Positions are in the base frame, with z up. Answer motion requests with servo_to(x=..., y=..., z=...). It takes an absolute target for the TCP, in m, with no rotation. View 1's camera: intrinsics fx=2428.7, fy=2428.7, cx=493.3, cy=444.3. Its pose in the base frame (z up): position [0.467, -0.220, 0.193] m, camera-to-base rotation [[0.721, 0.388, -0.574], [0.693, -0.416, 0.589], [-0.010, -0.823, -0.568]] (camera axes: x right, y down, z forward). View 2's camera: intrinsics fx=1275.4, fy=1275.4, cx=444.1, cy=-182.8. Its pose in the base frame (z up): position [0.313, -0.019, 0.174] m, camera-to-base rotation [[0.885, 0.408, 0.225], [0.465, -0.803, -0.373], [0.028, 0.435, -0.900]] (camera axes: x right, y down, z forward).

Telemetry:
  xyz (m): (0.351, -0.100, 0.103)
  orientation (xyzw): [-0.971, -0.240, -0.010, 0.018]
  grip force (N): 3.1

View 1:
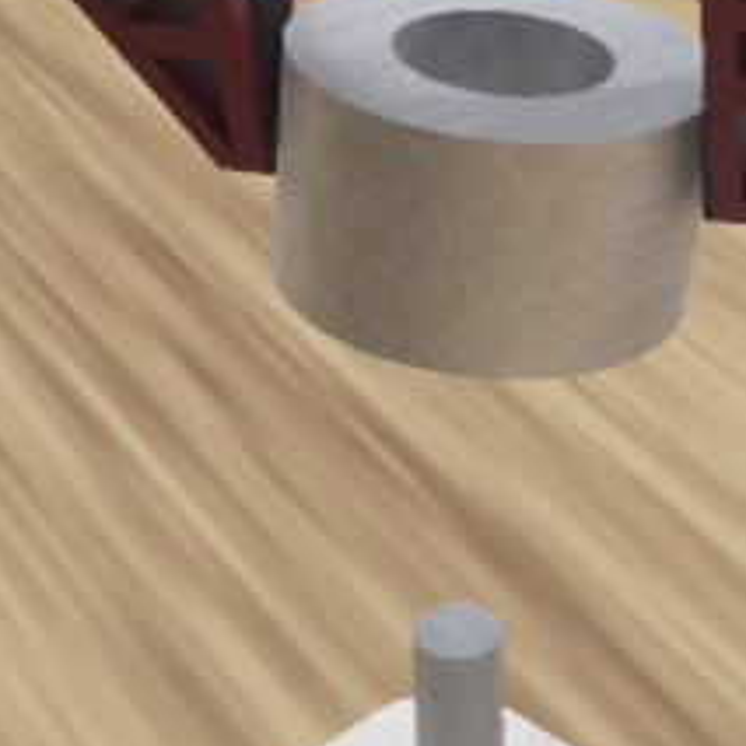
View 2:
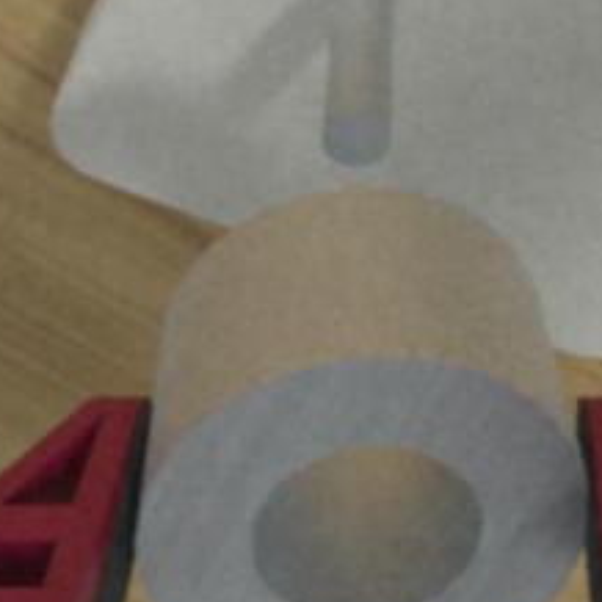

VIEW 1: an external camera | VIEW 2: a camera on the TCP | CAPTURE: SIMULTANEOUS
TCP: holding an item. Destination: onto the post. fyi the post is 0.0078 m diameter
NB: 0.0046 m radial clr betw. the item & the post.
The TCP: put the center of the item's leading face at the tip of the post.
servo_to(x=0.352, y=-0.105, z=0.071)

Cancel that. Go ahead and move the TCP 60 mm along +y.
servo_to(x=0.351, y=-0.040, z=0.103)
